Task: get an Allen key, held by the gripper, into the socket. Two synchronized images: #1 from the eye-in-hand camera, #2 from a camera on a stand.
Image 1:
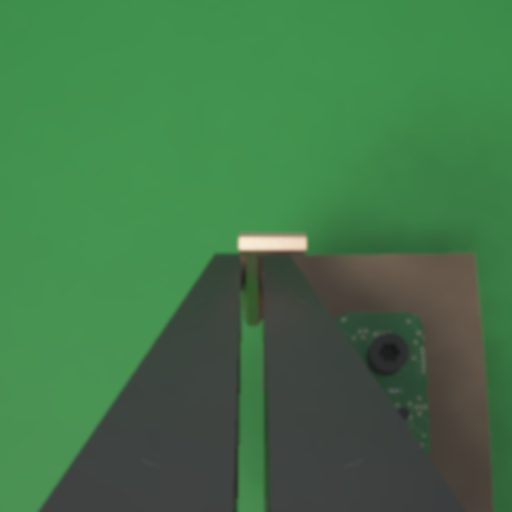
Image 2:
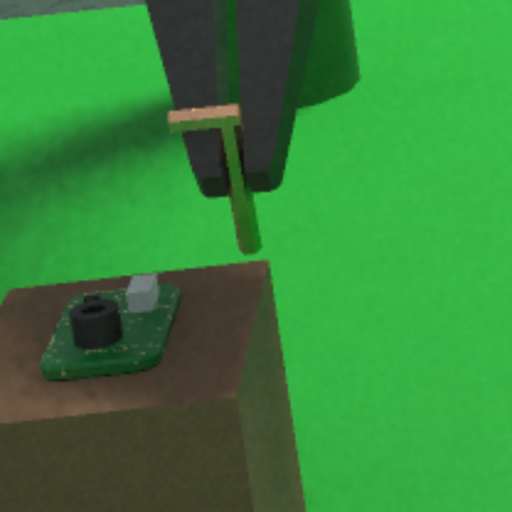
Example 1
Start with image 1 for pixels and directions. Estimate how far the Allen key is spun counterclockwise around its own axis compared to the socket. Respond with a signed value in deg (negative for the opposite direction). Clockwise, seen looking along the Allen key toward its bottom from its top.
0

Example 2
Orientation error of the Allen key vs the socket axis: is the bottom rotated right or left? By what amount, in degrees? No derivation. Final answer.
1° right

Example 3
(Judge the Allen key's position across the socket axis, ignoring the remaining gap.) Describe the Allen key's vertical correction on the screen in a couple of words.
Move it down

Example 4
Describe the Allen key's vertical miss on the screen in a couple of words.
Too far up

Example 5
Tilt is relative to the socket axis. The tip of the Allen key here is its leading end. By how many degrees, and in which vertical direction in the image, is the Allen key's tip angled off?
15° down

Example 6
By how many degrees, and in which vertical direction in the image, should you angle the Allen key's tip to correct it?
15° up
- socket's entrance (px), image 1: [389, 352]
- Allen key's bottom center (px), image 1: [253, 319]
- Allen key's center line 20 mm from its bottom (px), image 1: [252, 273]
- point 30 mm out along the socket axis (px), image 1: [413, 323]
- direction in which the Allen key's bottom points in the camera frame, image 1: [0.01, 0.63, 0.77]
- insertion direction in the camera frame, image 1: [0.00, 0.41, 0.91]
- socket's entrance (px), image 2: [93, 309]
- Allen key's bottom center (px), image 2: [250, 249]
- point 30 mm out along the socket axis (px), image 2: [70, 167]
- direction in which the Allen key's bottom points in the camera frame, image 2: [0.10, 0.88, 0.47]
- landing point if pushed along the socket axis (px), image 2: [258, 301]
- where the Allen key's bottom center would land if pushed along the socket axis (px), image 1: [253, 329]

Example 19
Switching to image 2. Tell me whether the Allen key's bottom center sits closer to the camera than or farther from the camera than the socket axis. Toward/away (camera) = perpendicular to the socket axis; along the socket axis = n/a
closer
